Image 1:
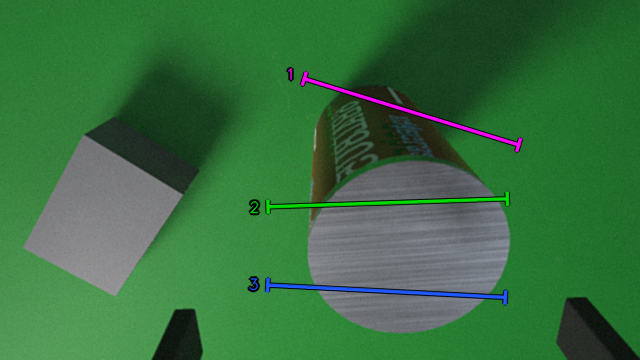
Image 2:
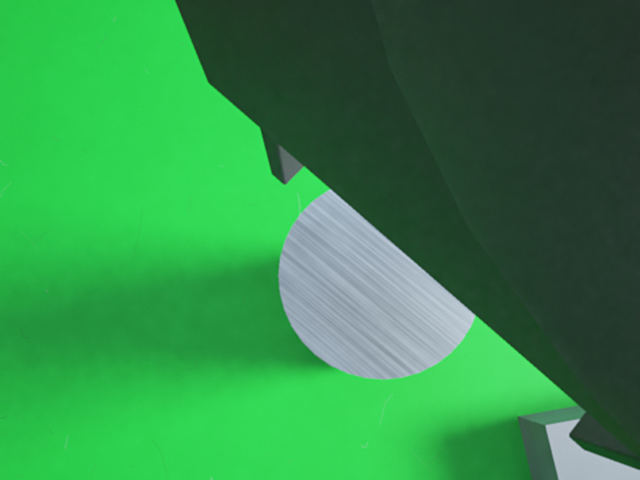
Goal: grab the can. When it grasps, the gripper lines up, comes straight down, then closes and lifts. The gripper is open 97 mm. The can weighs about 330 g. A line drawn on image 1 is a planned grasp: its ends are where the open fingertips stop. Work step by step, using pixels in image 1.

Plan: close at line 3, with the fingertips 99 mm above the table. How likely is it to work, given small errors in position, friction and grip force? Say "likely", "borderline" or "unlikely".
Open fingertips: (267, 285) and (505, 297)
Way in: clear.
The fingers overlap it by 23 mm from their tips.
They meet a corner or a slope.
That's too steep for friction to hold.
Answer: unlikely
